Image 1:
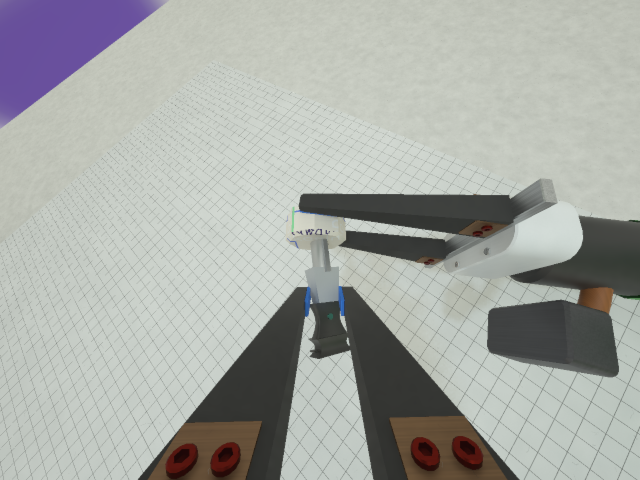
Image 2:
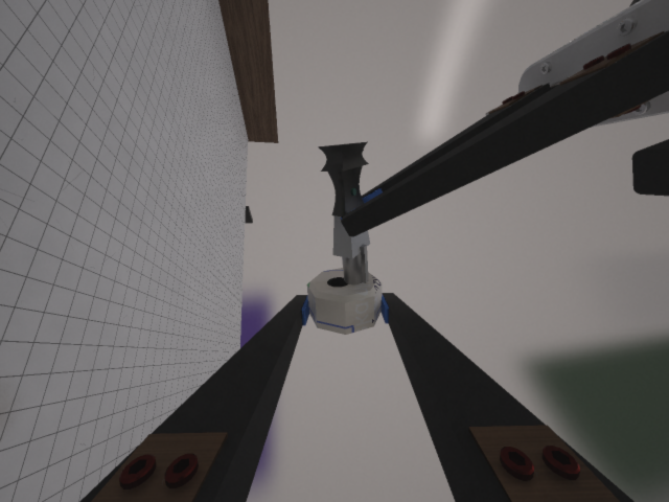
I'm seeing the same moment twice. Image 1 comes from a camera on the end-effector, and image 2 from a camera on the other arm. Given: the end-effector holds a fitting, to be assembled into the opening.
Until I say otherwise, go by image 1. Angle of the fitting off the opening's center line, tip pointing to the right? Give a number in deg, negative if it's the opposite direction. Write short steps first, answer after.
Tip at (318, 241)
50 mm back along its center line: (328, 320)
If it were straight, that would be at (319, 321)
The difference has a component of 9.1 px to the right
At about 1.66 px/mm, that's 9.1 / 1.66 = 5.5 mm
Its rear end leans asin(5.5 / 50) = 6° that way, so its tip points to the left
=> -6

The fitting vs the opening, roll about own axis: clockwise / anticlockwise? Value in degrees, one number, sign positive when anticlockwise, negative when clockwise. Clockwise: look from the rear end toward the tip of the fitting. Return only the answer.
-32

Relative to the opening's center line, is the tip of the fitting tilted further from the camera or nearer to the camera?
nearer

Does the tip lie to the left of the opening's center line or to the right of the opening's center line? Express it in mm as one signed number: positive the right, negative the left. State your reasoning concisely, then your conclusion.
Tip at (318, 241), opening at (319, 244)
Gap along the axis ≈ 1.2 mm
Pushed straight in, it lands at (318, 240)
Its miss has a component of 0.8 px to the left
Scale that way ≈ 1.45 px/mm
Offset = 0.8 / 1.45 = 0.6 mm
=> -0.6

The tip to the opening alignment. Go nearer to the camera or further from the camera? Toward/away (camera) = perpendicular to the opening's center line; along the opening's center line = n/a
further
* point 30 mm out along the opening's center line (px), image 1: (319, 287)
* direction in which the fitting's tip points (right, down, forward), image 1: [-0.12, -0.95, 0.28]
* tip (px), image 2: (354, 279)
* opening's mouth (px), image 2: (338, 282)
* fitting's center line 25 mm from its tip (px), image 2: (351, 236)
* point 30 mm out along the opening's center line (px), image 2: (336, 228)
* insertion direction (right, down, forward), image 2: [0.02, 0.95, 0.30]
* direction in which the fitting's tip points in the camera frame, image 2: [0.09, 0.91, 0.40]
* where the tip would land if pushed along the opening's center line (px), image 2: (354, 281)
